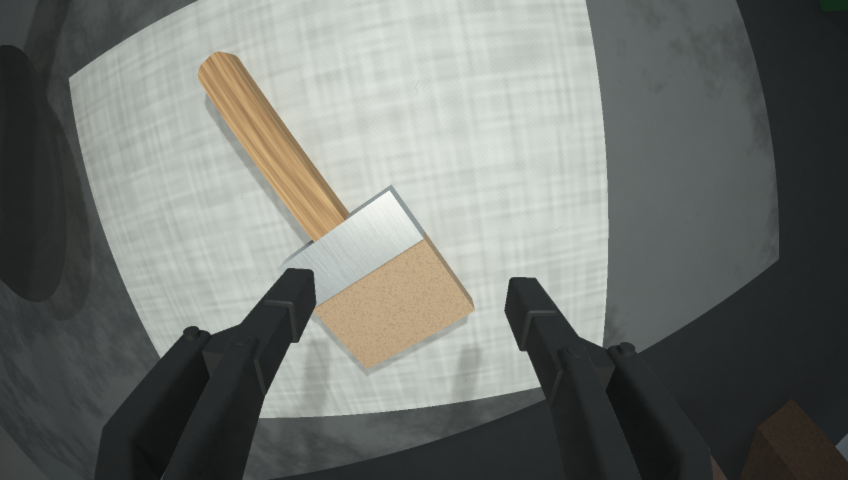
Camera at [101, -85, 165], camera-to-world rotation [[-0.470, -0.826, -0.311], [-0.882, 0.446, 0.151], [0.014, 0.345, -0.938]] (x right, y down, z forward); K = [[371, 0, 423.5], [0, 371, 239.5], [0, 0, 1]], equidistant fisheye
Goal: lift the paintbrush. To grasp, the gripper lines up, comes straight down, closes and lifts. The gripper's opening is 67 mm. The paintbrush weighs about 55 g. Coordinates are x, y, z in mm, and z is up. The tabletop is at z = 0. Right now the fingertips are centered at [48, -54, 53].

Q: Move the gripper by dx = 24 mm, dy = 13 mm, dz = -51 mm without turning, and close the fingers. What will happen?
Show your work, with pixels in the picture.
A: Open fingertips: [293, 207] and [436, 212]
Their height above the table: 2 mm
Way in: a finger hits the paintbrush at [284, 198].
Answer: A finger hits the paintbrush on the way in.
